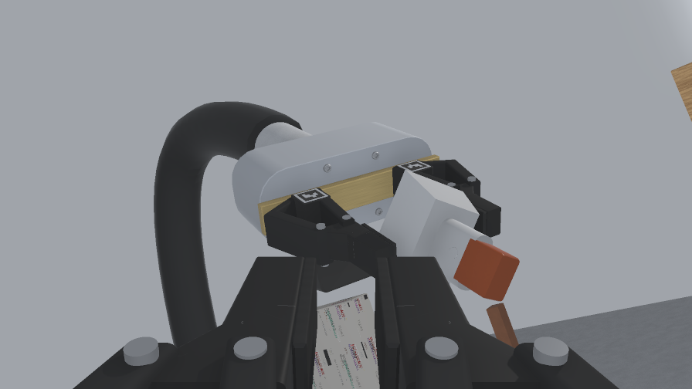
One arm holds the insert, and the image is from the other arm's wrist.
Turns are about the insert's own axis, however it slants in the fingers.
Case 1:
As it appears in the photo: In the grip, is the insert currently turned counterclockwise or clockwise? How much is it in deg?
Clockwise, 30.6°
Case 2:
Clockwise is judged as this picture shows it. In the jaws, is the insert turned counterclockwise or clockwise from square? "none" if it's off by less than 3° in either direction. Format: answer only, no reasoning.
Clockwise
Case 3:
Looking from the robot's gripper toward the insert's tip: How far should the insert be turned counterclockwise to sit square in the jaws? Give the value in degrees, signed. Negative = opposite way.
-30.6
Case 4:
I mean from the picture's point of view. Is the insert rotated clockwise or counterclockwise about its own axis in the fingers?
Clockwise
